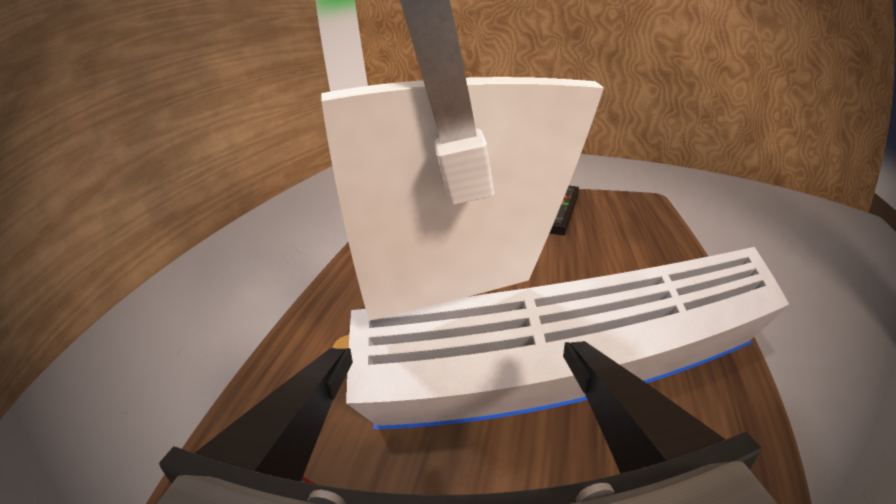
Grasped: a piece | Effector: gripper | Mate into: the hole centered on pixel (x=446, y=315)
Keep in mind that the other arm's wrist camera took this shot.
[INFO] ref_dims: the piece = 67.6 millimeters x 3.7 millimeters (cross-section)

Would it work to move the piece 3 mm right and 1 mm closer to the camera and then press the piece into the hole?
No. That move goes the wrong way. Swing the piece's back end 8.7° left and 2.4° farther from the camera, pivoting on its leading end. Turn it 13.2° clockwise, as seen from its back end. Move the piece 3 mm left and 1 mm closer to the camera. Then slide it straight in.

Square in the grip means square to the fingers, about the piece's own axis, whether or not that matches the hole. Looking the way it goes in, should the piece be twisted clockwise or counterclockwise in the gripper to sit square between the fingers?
It should be twisted clockwise in the gripper.

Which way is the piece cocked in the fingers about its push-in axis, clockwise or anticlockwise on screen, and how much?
anticlockwise, 13.7°
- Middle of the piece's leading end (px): [452, 296]
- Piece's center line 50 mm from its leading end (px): [466, 201]
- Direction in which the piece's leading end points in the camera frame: [-0.07, 0.63, 0.78]
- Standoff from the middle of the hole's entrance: 12 mm
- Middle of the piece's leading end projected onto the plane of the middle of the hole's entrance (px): [454, 312]
